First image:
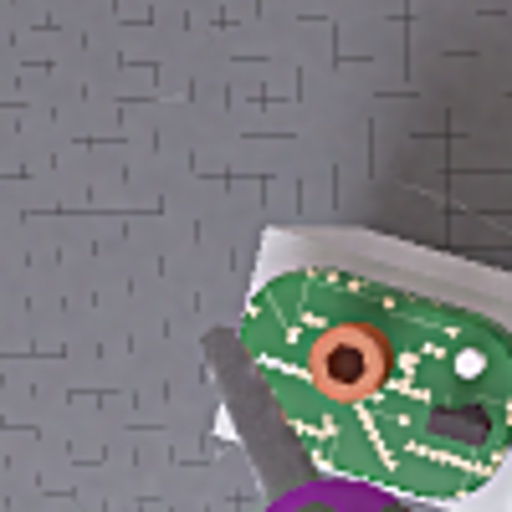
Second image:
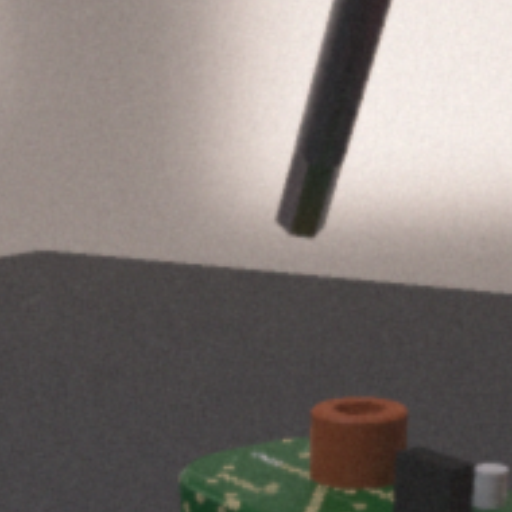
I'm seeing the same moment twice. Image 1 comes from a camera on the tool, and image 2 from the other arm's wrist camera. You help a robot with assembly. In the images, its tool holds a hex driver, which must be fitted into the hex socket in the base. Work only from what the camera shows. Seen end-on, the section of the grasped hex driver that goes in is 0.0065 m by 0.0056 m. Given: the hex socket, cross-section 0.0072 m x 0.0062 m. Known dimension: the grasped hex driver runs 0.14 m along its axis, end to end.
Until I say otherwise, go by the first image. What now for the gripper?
Swing the hex driver's tail end 16° toward the top of the picture and 21° away from the viewer, pivoting on its leading end. Turn it 3° clockwise, as seen from its tail end. Shift the hex driver 8.5 mm toward the bottom of the picture and 11.7 mm toward the viewer. Then slide it straight in.
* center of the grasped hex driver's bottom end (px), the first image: [220, 344]
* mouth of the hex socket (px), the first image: [345, 364]
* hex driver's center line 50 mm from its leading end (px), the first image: [273, 448]
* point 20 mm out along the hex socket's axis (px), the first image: [313, 376]
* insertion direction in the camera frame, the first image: [0.17, -0.19, 0.97]
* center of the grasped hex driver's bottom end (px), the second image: [298, 226]
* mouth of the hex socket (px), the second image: [359, 408]
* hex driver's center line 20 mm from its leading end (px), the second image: [342, 72]
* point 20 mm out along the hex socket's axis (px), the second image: [366, 243]
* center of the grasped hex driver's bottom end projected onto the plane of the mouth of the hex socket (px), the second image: [295, 386]
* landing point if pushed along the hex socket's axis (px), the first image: [261, 334]
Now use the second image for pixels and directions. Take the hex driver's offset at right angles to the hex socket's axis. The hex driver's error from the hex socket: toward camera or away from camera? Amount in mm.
Away from camera, 11.8 mm.
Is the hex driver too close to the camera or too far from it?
Too far
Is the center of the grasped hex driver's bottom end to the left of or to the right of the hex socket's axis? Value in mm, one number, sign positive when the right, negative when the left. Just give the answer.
-8.4
